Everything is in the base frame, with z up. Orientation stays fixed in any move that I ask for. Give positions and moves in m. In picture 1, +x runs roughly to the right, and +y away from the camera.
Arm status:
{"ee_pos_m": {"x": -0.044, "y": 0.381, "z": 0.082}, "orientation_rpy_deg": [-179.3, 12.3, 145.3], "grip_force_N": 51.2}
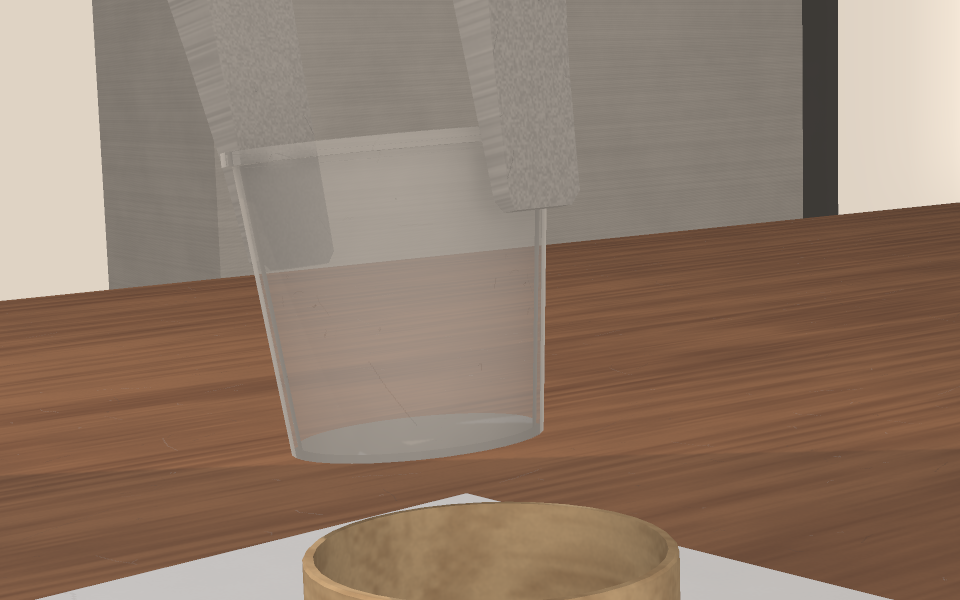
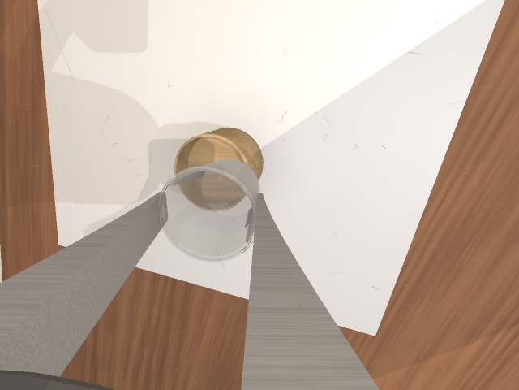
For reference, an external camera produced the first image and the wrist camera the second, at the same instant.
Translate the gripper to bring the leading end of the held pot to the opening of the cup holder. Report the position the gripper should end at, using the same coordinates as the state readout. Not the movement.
{"x": -0.033, "y": 0.368, "z": 0.069}
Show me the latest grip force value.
51.2 N
